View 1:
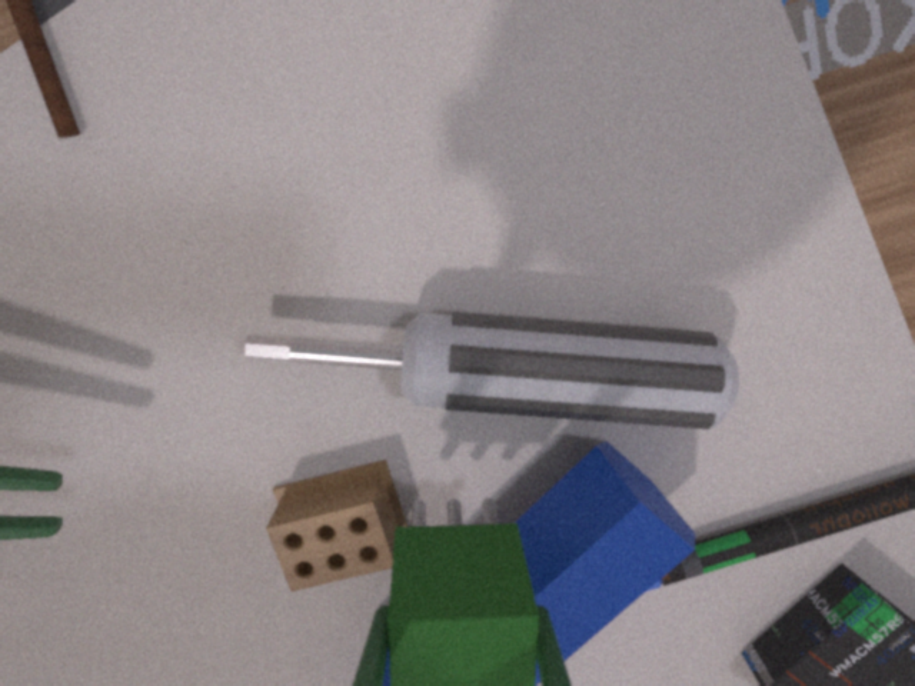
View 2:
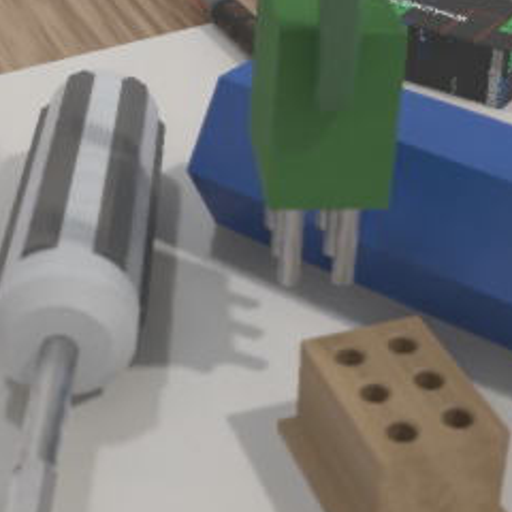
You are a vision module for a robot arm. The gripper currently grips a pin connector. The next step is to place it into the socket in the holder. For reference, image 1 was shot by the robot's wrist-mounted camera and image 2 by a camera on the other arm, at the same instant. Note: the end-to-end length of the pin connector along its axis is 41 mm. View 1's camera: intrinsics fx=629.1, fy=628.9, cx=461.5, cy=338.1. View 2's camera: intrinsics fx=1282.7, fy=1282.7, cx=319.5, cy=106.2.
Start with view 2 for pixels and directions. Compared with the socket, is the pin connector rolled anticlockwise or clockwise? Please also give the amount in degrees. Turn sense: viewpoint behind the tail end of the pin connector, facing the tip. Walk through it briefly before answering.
Across its tip, its midline runs from [273, 251] to [340, 251]
Matched to the socket, that would run from [276, 256] to [338, 246]
So it's rolled about 15° clockwise
Final answer: 15° clockwise
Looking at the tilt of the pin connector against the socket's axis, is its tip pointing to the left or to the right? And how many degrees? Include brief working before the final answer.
Tip at [307, 251]
20 mm back along its center line: [317, 132]
If it were straight, that would be at [314, 134]
The difference has a component of 2.9 px to the right
At about 6.93 px/mm, that's 2.9 / 6.93 = 0.4 mm
Its tail end leans asin(0.4 / 20) = 1° that way, so its tip points to the left
Final answer: 1° left
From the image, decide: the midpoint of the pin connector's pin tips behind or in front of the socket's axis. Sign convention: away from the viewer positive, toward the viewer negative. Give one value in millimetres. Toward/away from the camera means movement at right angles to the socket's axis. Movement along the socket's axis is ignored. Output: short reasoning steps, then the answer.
View 2: tip at [307, 251], socket at [401, 384]
View 1: tip at [453, 519], socket at [331, 548]
Let g be the gap along the axis, d the offset away from view 2's camera, and s the offset to the right in view 2
s ≈ -14.8 mm
In view 2 it looks 17.7 mm out along the axis: 0.78 g + 0.62 d + 0.03 s = 17.7
In view 1 it looks 25.0 mm across the axis (right is positive): 1.0 d + 0.09 s = 25.0
Solving: g = 2.3 mm, d = 26.3 mm
Final answer: 26.3
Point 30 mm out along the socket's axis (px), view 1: [302, 642]
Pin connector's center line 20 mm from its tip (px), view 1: [457, 577]
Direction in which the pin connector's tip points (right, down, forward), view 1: [-0.05, -0.31, 0.95]
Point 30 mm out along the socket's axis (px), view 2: [422, 189]
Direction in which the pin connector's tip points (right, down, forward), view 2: [-0.08, 0.91, 0.41]
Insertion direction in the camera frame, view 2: [-0.06, 0.89, 0.45]
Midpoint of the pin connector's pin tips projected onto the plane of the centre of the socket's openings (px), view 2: [306, 263]
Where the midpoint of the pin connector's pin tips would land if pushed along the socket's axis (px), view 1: [453, 514]
